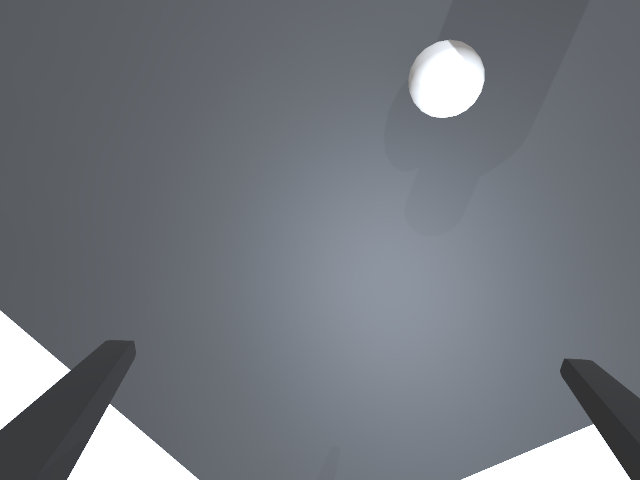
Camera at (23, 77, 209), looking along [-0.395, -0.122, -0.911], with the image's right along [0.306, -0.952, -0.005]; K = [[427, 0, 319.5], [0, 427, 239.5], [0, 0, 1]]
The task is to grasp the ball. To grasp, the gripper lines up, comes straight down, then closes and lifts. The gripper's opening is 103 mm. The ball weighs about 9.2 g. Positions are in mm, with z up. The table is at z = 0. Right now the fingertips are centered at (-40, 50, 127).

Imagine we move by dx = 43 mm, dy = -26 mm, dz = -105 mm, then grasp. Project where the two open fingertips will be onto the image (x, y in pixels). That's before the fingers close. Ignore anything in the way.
(307, 128) and (544, 140)

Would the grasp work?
No

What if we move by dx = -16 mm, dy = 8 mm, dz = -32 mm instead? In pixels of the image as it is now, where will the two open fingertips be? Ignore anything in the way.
(143, 316) and (464, 329)

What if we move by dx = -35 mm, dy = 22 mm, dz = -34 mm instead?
(94, 346) and (398, 358)

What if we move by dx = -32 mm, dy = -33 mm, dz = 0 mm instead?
(240, 464) and (607, 478)

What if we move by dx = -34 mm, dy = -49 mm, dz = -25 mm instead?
(295, 414) and (596, 425)

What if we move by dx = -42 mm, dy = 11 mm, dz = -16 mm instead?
(101, 407) and (432, 420)

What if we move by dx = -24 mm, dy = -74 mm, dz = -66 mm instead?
(364, 334) and (605, 344)

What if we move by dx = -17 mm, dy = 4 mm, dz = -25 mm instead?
(146, 334) and (480, 348)
